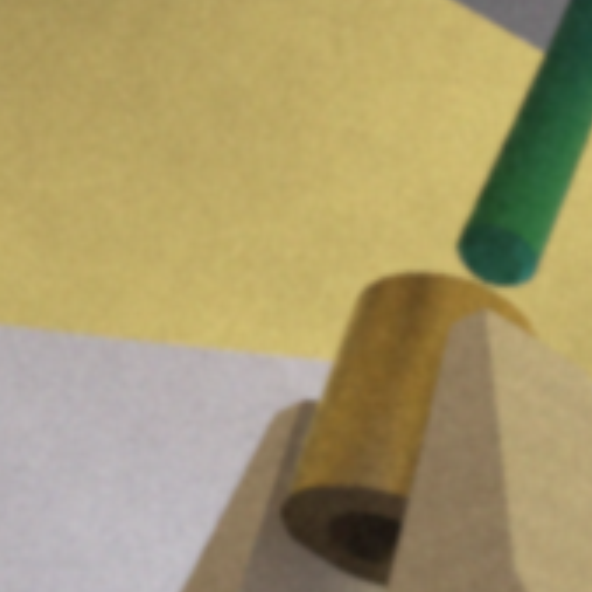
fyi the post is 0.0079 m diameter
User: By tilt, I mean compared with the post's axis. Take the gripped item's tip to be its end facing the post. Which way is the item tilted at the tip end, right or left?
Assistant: Left
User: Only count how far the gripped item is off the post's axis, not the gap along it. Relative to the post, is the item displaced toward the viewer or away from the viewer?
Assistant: Toward the viewer
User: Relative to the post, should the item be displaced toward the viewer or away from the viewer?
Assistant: Away from the viewer
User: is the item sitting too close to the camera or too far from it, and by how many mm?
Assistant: too close to the camera, 0.7 mm
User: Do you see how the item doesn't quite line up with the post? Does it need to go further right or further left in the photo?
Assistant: It needs to go further right.
